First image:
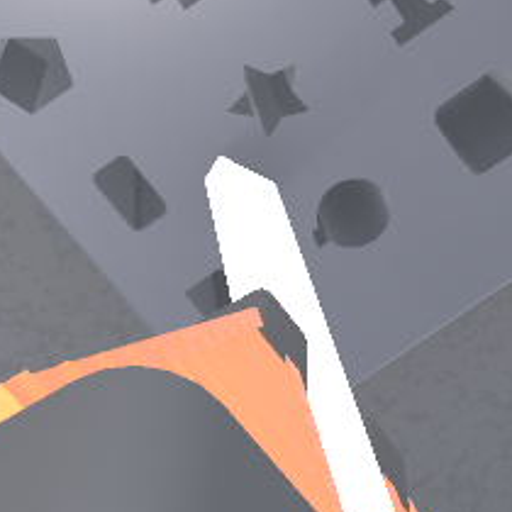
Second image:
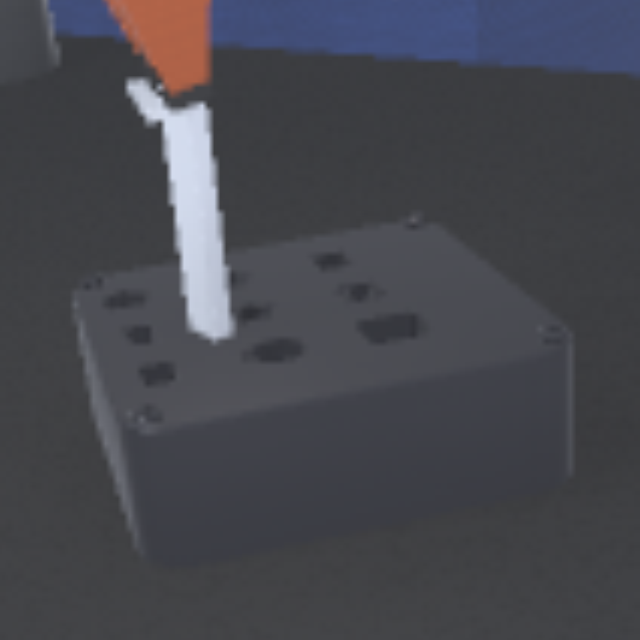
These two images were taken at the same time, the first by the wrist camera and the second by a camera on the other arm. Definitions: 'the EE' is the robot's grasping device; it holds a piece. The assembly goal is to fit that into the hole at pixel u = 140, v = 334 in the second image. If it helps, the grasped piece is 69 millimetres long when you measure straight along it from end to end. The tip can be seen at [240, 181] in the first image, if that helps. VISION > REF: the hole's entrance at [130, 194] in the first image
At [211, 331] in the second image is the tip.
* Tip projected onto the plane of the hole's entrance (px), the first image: [239, 179]
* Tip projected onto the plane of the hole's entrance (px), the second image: [211, 334]
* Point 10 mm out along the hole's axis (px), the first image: [130, 223]

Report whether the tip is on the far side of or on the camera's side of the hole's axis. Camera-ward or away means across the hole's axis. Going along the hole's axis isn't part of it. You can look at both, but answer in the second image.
Camera's side
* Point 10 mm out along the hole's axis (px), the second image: [133, 288]

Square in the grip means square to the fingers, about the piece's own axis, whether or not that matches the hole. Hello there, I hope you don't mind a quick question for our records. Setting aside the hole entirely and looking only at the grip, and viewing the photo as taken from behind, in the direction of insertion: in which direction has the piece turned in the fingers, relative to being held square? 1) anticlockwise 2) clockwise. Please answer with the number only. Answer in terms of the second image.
1

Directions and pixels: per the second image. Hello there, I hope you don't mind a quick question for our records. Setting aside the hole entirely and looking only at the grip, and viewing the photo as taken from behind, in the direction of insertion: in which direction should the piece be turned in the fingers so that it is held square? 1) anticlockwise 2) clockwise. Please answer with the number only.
2

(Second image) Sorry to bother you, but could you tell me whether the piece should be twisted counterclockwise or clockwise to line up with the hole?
Clockwise
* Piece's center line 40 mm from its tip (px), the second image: [187, 140]

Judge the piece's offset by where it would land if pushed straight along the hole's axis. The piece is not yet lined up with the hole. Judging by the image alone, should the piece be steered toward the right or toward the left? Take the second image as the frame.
Toward the left
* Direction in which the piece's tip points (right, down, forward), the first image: [-0.18, -0.36, 0.91]
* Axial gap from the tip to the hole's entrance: 0.6 mm

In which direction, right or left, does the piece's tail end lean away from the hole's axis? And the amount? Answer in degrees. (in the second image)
0°

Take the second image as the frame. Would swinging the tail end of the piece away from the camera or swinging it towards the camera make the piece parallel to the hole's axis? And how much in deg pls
Away, 3°
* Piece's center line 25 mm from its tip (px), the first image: [265, 268]

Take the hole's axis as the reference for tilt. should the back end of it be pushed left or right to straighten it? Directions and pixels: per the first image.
left

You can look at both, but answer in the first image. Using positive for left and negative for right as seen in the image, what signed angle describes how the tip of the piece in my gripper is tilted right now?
2°
